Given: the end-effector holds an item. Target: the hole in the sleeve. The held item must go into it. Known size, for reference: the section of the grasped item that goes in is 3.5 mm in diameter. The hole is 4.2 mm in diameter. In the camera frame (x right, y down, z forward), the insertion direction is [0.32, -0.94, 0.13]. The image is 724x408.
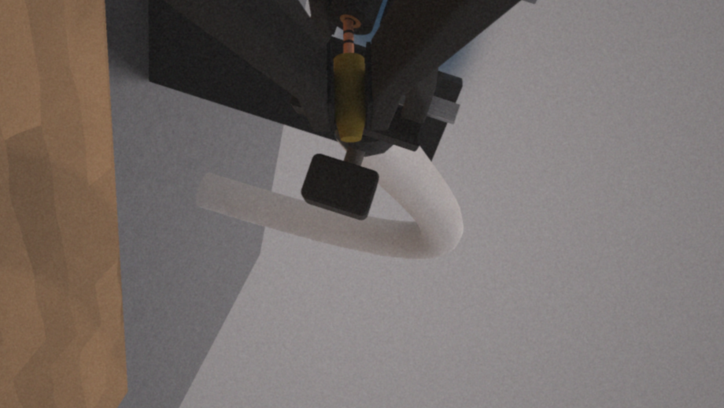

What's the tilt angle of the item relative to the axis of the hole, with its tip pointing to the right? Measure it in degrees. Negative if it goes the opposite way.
-20
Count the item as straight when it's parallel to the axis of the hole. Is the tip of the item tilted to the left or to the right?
The tip is tilted to the left.
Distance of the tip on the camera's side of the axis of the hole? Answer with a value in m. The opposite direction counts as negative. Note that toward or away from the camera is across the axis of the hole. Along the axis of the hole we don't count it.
0.001
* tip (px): x=348, y=20
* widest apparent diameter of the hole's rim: 12 px
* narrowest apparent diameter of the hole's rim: 6 px
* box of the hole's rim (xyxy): [344, 17, 356, 25]
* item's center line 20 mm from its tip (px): x=349, y=77
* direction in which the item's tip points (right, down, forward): [-0.03, -0.99, 0.14]
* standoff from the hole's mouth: 0.001 m
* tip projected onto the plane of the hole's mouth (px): x=348, y=19
